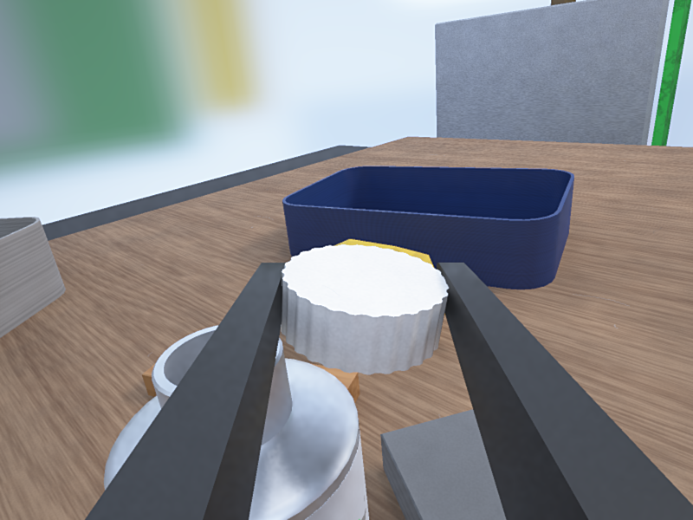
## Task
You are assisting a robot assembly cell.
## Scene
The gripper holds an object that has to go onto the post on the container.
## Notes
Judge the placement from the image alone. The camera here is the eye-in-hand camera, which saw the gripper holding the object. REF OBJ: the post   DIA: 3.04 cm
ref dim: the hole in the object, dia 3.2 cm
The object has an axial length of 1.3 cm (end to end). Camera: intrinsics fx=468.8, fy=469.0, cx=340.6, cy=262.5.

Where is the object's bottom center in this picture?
(360,326)
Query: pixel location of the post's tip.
(218,355)
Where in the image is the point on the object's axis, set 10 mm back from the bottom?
(364,287)
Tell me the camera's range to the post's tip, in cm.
11.6 cm
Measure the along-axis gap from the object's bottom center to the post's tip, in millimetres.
4 mm
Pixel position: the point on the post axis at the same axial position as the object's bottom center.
(214,339)
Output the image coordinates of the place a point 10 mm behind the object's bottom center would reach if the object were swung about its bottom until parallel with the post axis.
(356,287)
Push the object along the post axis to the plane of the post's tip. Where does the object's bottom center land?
(361,342)
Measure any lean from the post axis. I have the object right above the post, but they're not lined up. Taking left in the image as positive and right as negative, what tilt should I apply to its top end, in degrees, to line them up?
10°
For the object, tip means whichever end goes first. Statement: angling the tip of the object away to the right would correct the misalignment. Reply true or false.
true
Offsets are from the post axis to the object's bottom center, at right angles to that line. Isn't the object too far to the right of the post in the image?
Yes
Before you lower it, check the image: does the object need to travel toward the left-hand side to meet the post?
Yes
